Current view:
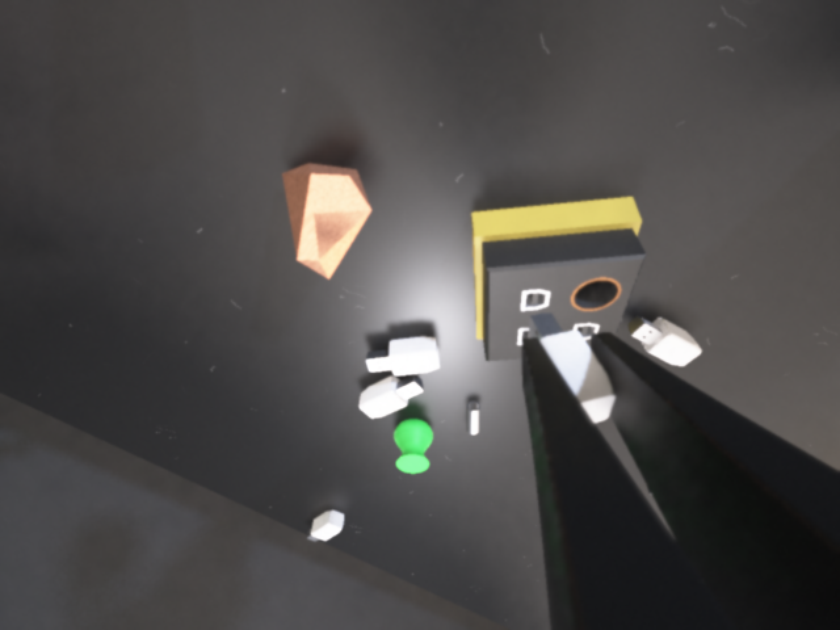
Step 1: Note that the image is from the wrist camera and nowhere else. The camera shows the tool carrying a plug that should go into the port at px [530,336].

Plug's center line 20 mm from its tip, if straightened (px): (553, 374)
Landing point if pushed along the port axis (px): (526, 266)
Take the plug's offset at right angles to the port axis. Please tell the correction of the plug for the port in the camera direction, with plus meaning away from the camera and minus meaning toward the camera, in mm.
+41.2 mm
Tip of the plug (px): (540, 321)
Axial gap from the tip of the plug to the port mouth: 25.6 mm
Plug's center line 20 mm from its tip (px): (567, 369)
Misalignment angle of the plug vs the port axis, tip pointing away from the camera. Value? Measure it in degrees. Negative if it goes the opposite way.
2
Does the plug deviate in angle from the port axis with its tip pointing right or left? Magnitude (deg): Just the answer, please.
12° left
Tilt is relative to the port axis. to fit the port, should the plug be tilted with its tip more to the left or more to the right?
right
